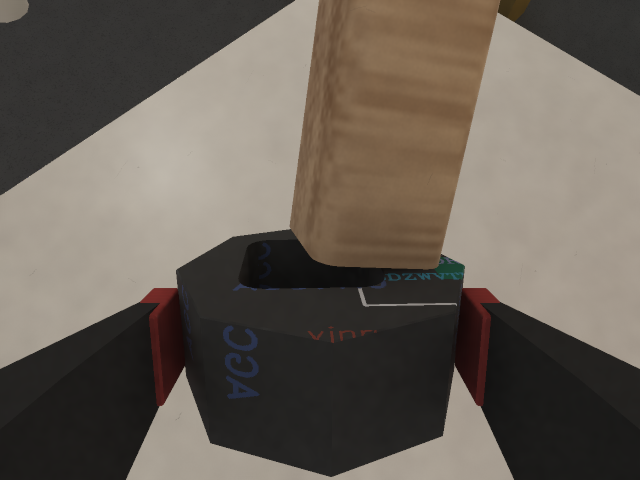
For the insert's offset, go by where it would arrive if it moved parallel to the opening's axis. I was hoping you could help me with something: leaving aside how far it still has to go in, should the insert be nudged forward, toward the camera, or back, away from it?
forward
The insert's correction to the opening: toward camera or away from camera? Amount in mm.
Toward camera, 5.4 mm.
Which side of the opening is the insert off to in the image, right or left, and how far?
Right, 12.0 mm
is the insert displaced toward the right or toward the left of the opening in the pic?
toward the right
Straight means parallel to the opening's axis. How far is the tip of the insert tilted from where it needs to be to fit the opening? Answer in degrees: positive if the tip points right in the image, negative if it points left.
-8°
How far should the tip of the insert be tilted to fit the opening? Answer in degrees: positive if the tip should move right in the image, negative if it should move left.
+8°
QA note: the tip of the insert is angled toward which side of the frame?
Left
